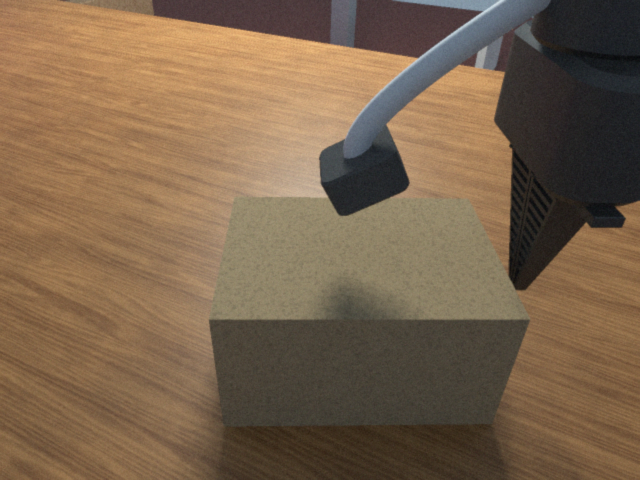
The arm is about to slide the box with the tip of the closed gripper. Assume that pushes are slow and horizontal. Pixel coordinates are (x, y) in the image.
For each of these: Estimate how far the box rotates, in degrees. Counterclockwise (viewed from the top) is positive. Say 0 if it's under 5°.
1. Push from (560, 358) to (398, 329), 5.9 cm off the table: -11
